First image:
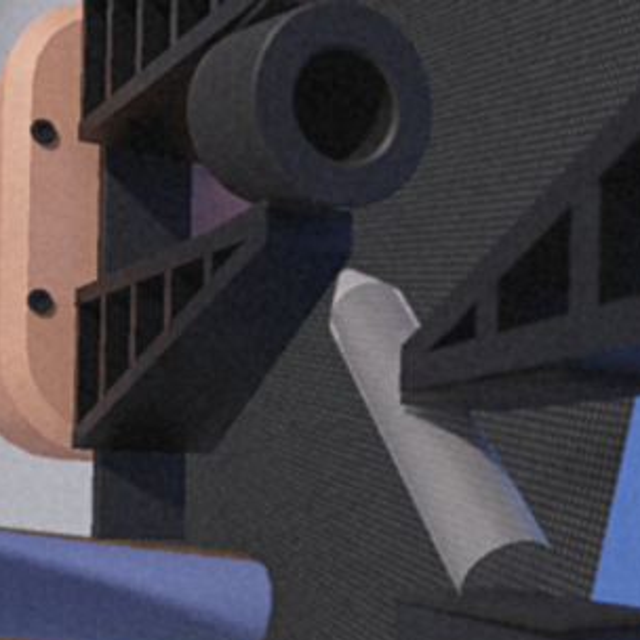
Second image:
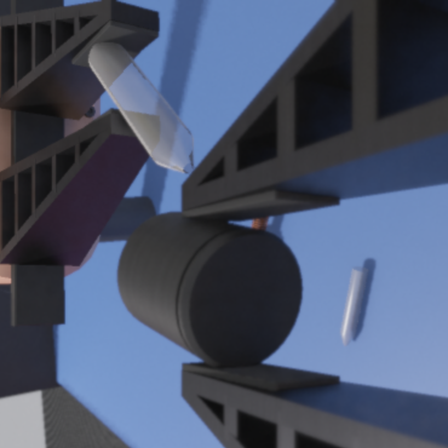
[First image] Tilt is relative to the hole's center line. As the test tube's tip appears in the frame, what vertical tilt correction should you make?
Tip tilted down
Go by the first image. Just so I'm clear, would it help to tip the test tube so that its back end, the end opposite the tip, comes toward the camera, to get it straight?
No
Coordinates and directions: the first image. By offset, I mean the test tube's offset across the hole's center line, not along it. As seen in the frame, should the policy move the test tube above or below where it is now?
Above
